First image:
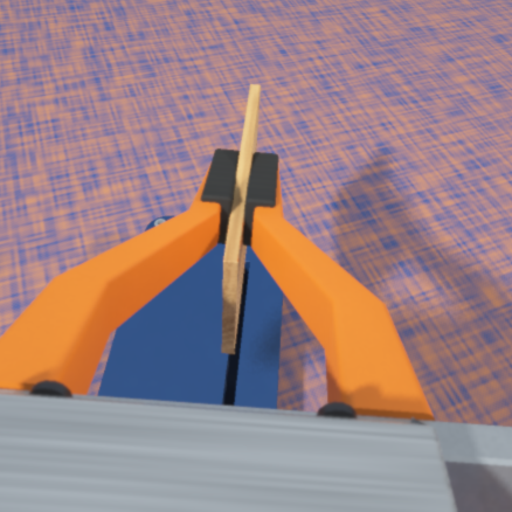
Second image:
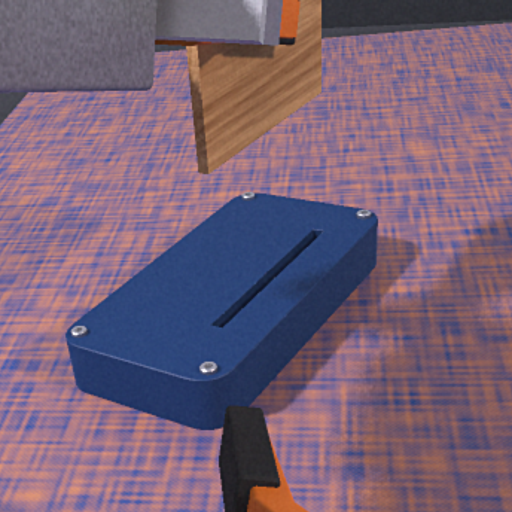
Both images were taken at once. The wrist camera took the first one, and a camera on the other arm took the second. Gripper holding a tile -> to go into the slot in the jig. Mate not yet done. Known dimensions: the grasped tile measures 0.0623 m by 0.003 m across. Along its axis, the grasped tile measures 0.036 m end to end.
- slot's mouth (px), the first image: [236, 337]
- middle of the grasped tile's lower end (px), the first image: [240, 253]
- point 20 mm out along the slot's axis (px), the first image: [237, 302]
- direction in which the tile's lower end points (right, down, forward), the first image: [-0.09, 0.74, 0.67]
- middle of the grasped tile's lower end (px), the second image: [265, 129]
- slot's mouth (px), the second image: [271, 274]
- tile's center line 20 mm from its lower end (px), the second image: [261, 53]
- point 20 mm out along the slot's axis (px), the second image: [268, 212]
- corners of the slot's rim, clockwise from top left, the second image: [210, 324], [313, 229], [323, 230], [222, 327]
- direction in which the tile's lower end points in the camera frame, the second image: [0.12, 0.80, 0.59]
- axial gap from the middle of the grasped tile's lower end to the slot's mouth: 44.0 mm
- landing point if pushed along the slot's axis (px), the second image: [272, 274]
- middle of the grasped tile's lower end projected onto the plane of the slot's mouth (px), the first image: [236, 336]
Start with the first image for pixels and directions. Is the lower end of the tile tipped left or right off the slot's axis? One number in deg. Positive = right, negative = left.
0
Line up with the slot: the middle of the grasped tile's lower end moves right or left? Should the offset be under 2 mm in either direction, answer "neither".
neither
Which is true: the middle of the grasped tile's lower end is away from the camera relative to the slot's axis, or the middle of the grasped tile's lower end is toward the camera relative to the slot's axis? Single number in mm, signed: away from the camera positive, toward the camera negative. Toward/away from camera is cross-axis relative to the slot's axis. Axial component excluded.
0.2
